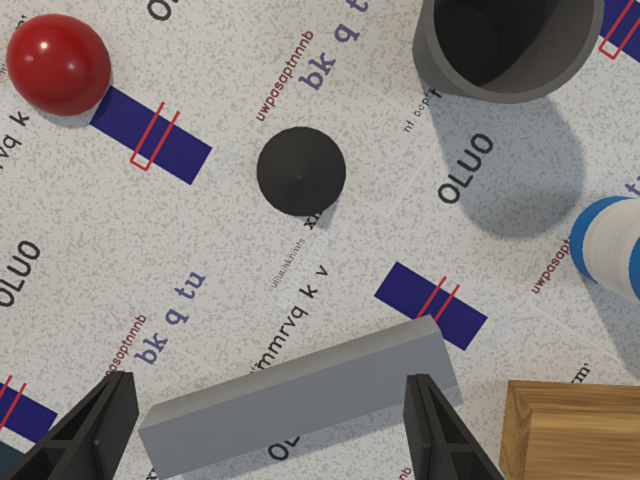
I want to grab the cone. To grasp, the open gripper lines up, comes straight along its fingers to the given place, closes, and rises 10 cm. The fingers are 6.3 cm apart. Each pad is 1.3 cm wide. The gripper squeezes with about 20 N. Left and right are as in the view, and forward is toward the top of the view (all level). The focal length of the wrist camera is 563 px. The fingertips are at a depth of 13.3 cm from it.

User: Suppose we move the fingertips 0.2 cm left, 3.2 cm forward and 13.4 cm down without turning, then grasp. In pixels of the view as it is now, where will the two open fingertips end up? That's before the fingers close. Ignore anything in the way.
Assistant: (219, 199) and (356, 200)

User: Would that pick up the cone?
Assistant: No
